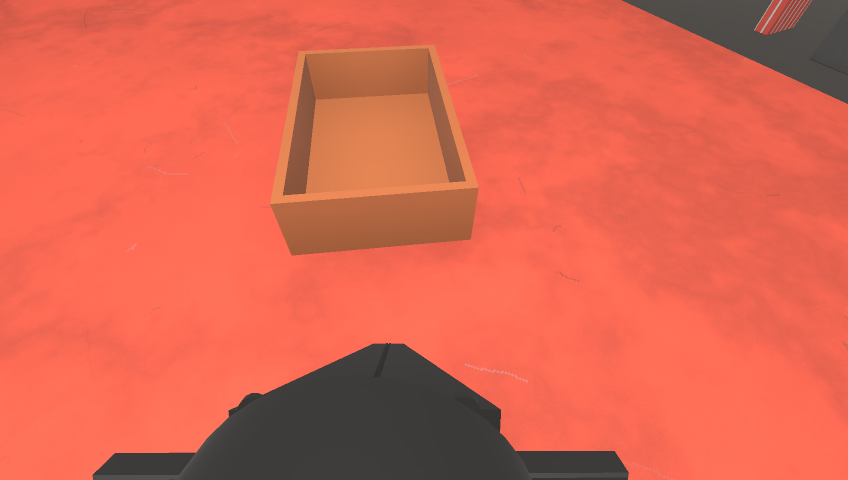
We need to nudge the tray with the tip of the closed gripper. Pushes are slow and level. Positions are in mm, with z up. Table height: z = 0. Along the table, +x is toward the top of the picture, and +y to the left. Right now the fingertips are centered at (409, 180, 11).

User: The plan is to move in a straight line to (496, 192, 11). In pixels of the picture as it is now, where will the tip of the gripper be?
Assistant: (373, 175)

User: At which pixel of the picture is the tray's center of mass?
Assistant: (374, 141)

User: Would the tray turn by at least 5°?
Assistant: No.
